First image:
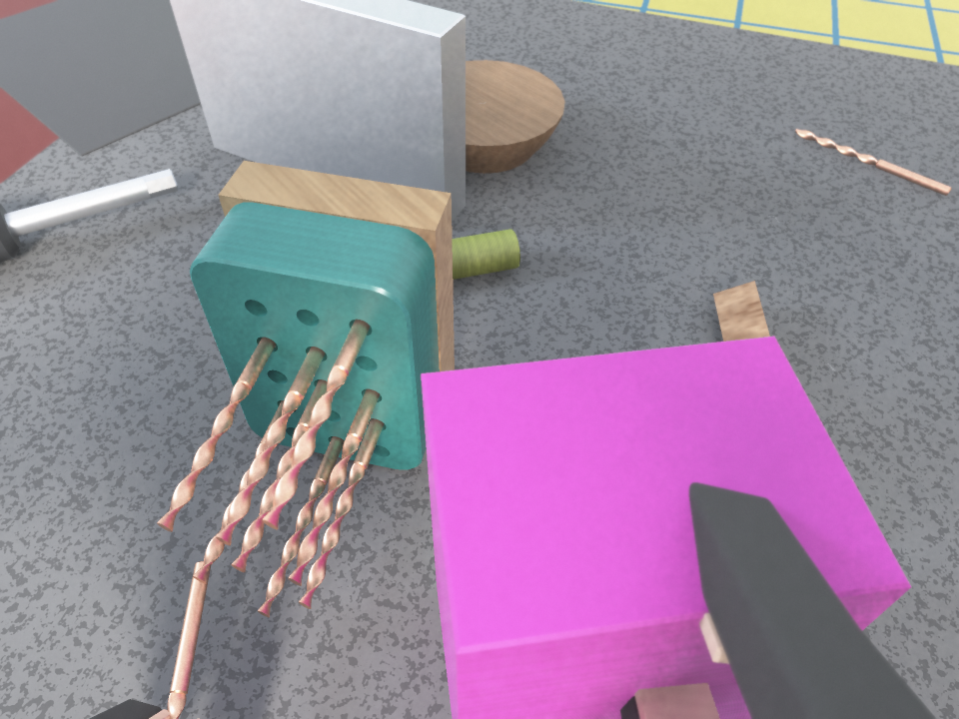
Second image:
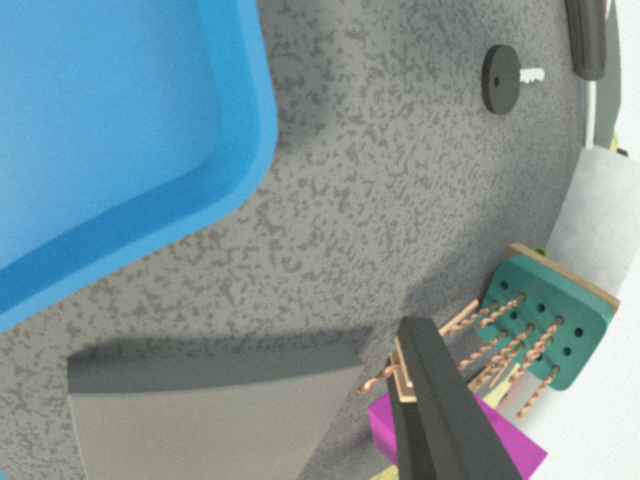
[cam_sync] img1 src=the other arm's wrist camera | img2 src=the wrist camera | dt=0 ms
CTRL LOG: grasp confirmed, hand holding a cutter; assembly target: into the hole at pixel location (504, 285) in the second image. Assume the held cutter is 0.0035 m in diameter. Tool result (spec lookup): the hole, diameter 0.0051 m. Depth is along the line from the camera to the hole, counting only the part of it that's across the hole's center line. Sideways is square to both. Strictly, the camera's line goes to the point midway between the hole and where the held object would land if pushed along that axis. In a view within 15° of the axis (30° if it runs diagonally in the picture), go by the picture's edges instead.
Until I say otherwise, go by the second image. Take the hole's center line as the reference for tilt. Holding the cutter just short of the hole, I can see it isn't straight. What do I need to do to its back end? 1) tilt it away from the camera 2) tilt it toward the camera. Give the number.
2

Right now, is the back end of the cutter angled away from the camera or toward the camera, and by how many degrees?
Away from the camera, 14 degrees

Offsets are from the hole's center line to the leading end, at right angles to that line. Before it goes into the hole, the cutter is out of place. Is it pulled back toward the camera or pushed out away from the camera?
Pulled back

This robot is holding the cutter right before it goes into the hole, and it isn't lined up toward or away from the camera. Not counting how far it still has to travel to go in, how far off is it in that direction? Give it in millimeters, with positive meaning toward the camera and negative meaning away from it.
+6.0 mm

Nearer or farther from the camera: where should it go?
farther

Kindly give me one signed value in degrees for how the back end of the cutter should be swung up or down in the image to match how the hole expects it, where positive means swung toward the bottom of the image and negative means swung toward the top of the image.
-10°

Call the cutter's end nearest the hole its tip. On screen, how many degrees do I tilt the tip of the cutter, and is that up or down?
10°, down
